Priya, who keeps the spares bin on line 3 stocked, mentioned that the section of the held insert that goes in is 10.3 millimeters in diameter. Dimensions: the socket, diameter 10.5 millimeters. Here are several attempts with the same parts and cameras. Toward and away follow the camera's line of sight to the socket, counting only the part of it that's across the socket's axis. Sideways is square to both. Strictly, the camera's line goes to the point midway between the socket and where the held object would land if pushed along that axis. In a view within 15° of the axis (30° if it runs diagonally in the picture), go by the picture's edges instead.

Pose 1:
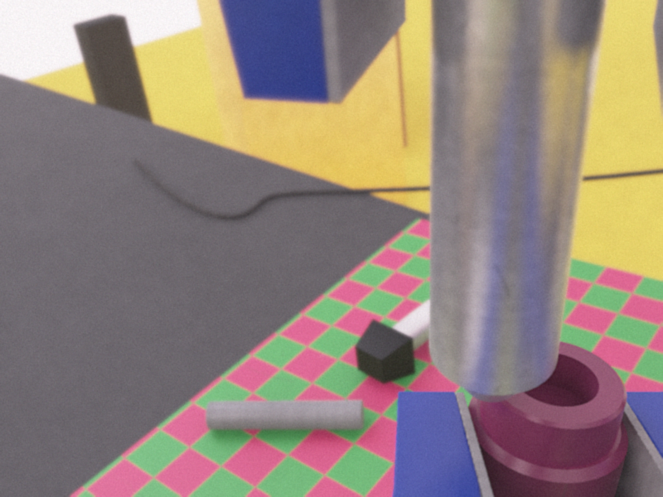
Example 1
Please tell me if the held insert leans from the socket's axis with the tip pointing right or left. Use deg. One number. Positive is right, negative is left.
3
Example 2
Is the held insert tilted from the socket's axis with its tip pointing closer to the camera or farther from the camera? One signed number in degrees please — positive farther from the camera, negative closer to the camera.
6
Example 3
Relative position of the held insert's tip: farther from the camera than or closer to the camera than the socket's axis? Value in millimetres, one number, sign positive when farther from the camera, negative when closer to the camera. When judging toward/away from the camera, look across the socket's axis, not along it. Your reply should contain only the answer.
-5.8
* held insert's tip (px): (489, 383)
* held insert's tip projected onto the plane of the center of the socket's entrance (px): (488, 394)
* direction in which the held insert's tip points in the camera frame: [0.07, 0.83, 0.56]

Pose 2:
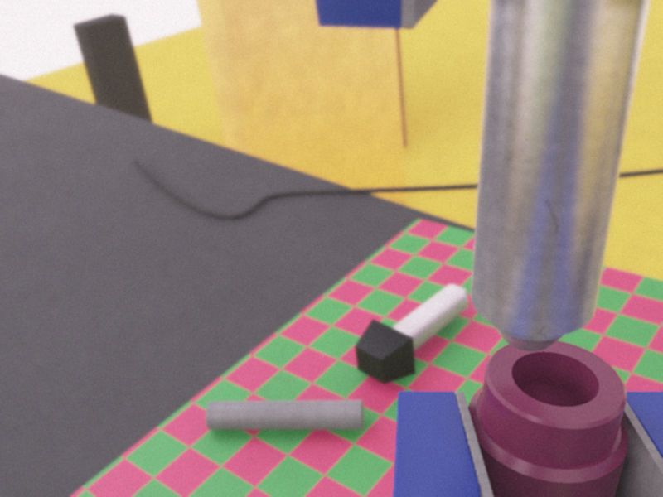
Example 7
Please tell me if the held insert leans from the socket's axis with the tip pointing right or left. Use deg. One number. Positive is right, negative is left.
2
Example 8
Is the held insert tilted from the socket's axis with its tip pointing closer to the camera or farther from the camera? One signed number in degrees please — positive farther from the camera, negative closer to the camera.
2
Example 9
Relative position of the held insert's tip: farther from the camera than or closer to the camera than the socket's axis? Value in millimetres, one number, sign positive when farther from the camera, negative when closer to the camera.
0.5
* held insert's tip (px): (527, 335)
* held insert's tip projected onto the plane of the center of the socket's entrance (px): (522, 368)
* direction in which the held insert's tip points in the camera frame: [0.05, 0.86, 0.51]

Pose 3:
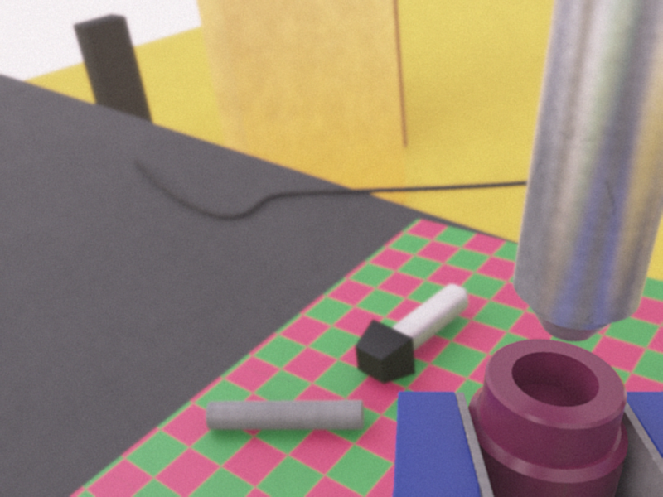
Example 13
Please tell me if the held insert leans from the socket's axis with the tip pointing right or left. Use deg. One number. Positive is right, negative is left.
0
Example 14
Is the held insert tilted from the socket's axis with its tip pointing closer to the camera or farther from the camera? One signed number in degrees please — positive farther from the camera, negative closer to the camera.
0
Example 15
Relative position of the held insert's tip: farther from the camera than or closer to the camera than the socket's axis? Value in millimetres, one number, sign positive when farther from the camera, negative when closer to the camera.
1.5
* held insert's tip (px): (567, 326)
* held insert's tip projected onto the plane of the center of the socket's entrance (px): (558, 371)
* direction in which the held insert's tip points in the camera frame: [0.00, 0.87, 0.49]

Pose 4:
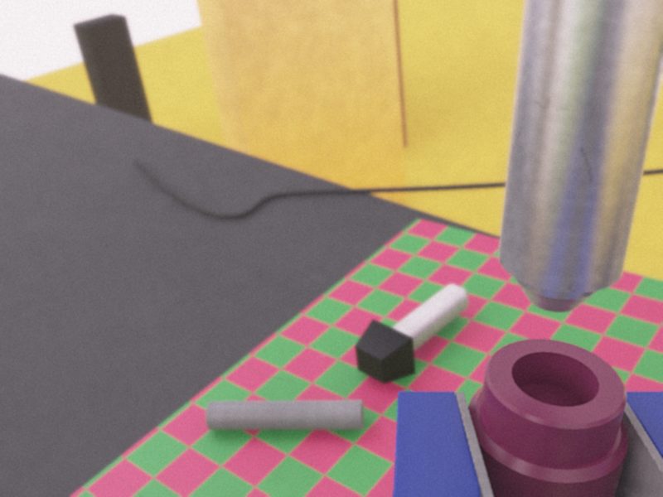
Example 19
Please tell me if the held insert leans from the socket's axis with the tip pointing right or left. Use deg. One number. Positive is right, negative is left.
1
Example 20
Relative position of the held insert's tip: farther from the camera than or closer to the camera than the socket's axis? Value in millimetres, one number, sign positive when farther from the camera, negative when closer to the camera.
3.8
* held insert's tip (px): (553, 298)
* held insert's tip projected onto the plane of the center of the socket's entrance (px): (542, 356)
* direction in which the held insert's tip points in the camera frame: [0.02, 0.87, 0.48]

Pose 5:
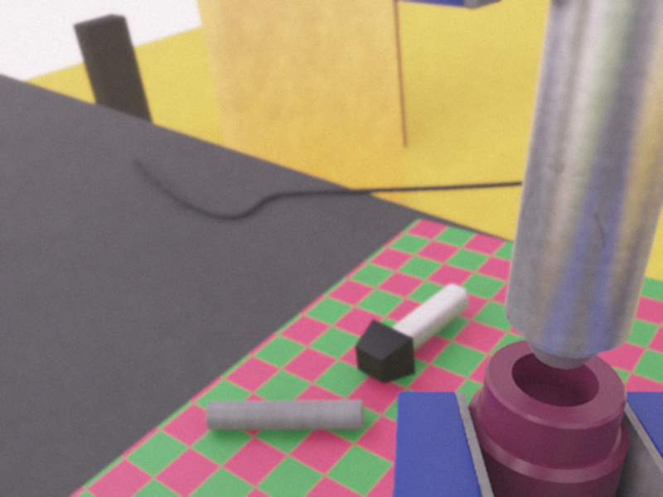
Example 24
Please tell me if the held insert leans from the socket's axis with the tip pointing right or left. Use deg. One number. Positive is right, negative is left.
0
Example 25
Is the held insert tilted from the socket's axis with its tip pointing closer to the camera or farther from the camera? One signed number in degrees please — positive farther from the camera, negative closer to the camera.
0
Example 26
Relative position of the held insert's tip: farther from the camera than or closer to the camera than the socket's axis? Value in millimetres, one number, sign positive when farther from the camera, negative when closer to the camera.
0.0
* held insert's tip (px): (559, 352)
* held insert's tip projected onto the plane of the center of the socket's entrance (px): (554, 377)
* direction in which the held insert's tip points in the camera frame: [0.00, 0.87, 0.49]

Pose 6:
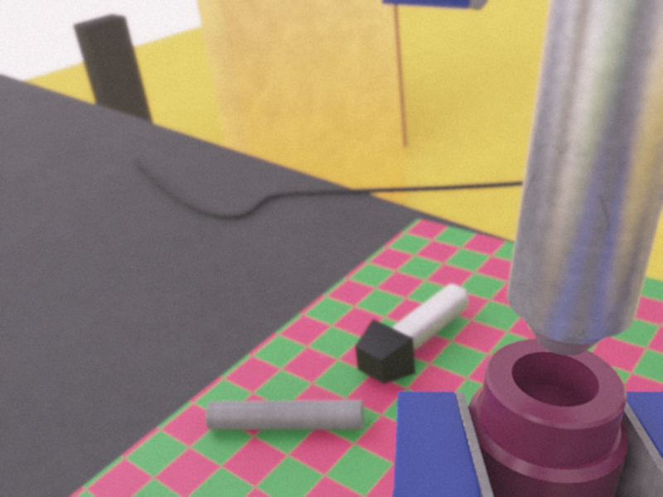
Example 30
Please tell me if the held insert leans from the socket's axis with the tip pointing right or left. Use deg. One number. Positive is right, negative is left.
0
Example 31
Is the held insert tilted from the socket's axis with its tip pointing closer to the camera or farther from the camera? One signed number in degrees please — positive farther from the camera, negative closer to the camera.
0
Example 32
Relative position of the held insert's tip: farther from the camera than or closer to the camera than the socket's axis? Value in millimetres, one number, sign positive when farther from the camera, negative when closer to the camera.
0.0
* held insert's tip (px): (562, 339)
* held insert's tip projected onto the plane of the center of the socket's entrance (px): (554, 377)
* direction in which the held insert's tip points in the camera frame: [0.00, 0.87, 0.49]
